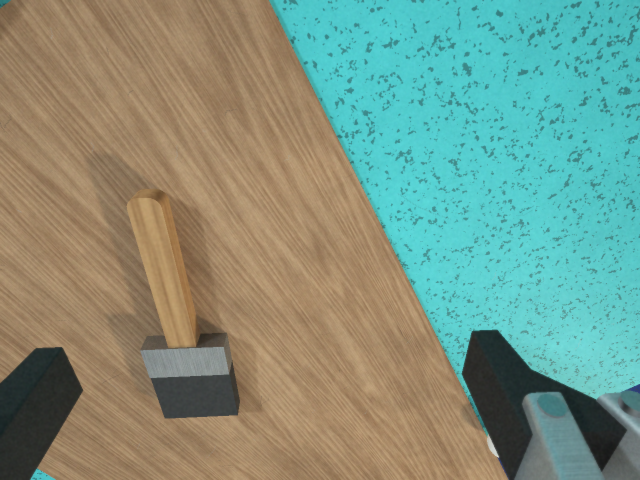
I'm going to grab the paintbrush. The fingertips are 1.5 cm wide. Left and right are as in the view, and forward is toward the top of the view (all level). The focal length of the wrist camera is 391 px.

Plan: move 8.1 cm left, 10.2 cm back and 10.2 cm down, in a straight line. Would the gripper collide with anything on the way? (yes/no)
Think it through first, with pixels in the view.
Path of the gripper's tip: [272, 361] to [156, 354]
Height above the table: 13.4 cm to 3.2 cm
Nothing is in the way.
Answer: no
